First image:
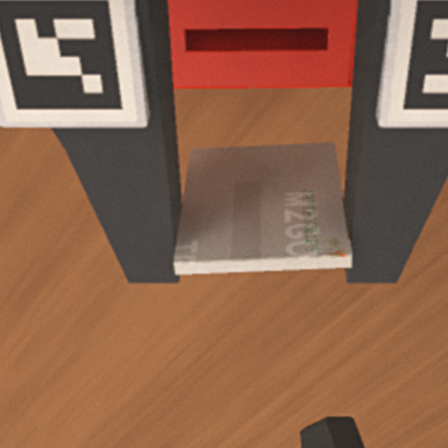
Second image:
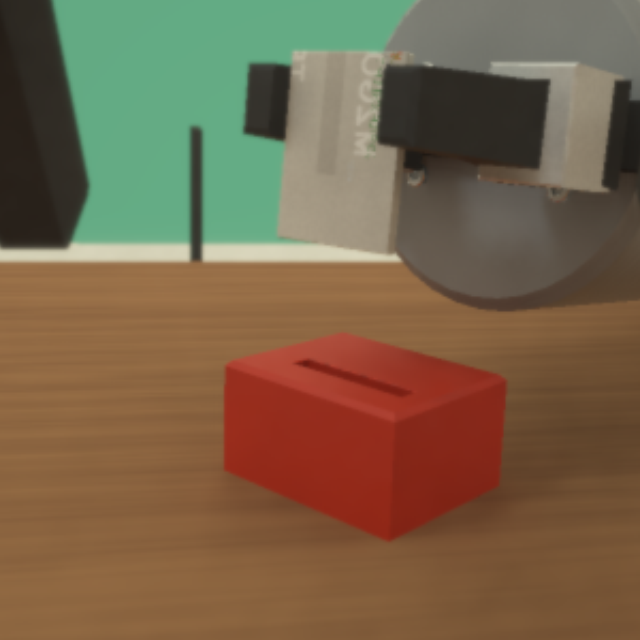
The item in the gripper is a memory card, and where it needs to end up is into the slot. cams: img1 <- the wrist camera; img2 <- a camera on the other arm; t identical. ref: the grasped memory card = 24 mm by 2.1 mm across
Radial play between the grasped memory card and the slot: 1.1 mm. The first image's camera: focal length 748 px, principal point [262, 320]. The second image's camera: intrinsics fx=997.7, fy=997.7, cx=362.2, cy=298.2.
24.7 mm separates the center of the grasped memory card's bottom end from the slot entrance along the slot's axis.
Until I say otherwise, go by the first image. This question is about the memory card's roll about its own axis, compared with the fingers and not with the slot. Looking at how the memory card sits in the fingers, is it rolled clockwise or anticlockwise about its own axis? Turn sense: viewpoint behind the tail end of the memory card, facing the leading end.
Anticlockwise
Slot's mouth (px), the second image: [352, 376]
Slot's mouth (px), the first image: [256, 40]
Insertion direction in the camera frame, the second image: [-0.04, 0.97, 0.23]

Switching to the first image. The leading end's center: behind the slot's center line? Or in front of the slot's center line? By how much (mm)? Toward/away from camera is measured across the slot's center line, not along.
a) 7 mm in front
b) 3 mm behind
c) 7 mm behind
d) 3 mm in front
c

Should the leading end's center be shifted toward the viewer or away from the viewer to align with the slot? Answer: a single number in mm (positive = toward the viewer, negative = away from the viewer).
+7

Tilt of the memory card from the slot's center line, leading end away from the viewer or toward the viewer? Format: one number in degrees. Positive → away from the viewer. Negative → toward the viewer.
+6

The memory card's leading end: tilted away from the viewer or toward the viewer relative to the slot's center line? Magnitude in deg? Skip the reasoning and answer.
Away, 6 degrees

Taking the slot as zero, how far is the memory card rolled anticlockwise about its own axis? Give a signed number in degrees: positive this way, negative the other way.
+3
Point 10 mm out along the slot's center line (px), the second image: [354, 322]
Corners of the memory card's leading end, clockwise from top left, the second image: [276, 237], [284, 237], [394, 254], [386, 255]
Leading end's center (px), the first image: [262, 150]
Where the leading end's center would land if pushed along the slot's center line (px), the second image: [328, 385]
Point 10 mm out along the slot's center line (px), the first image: [257, 68]

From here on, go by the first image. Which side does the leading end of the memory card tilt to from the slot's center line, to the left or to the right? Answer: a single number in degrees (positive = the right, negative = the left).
+1

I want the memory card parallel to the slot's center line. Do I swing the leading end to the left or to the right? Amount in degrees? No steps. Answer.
Left, 1 degree
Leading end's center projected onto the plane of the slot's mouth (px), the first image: [260, 74]
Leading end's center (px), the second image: [333, 245]

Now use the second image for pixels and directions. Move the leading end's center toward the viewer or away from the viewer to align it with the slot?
Away

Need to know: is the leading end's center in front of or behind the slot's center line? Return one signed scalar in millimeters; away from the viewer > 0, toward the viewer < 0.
-5
